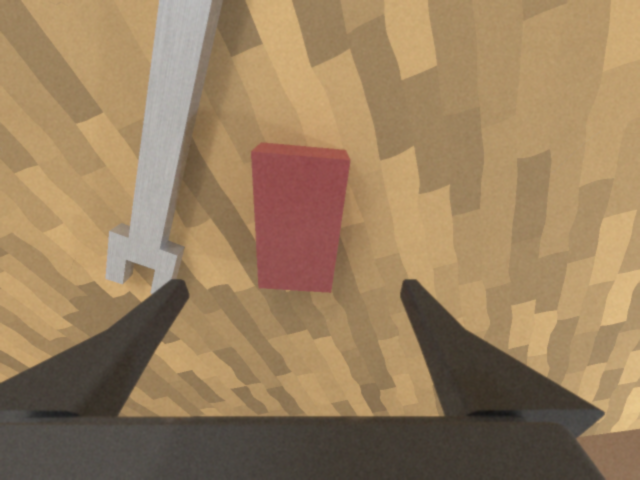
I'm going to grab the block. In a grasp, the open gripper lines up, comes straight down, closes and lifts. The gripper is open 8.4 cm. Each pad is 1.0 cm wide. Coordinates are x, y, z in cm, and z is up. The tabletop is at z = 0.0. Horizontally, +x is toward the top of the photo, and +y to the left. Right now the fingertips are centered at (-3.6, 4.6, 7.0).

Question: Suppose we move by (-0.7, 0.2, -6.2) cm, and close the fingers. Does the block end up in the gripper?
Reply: Yes

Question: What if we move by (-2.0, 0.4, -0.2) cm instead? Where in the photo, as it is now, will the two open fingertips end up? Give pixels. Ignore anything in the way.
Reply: (191, 318) and (382, 318)

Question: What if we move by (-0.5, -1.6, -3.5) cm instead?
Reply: (251, 248) and (411, 248)

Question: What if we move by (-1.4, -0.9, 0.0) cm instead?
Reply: (219, 313) and (417, 313)

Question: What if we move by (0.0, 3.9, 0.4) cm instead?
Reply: (77, 296) and (300, 295)
